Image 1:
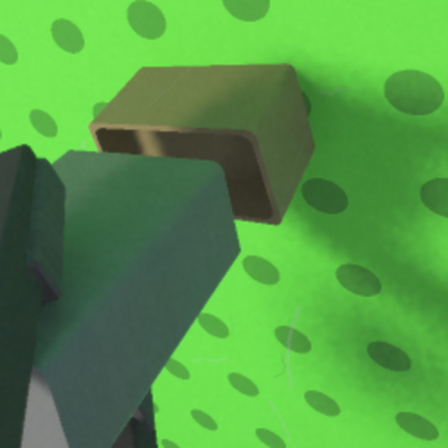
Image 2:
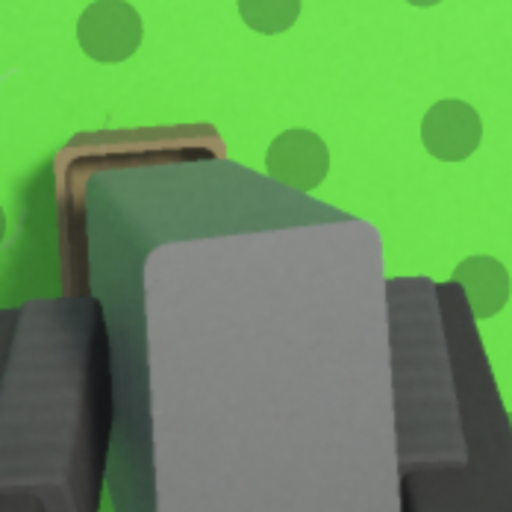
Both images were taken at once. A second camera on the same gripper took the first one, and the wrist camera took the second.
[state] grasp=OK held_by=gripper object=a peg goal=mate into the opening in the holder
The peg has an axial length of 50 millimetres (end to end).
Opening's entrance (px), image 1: [178, 171]
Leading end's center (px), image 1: [147, 199]
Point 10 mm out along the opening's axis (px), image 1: [157, 203]
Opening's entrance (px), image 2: [149, 289]
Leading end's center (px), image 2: [172, 311]
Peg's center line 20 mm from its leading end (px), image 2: [204, 357]
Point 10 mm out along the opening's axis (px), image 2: [148, 309]
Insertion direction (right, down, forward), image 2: [-0.12, 0.05, 0.99]
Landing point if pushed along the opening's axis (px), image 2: [171, 287]
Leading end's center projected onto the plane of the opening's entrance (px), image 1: [174, 160]
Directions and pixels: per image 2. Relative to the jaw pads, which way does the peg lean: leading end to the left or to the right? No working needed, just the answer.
Left
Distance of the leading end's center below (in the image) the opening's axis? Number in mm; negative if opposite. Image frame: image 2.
0
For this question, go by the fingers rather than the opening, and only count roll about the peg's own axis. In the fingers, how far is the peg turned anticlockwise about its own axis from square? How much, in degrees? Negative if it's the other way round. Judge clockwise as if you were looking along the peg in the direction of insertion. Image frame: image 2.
0.0
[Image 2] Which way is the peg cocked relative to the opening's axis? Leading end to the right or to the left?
Left
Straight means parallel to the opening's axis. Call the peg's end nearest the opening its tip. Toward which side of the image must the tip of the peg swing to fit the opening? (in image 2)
Right
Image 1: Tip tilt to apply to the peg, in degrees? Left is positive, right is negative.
+6.2°
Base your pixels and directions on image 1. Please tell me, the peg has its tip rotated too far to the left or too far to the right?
Too far to the right.
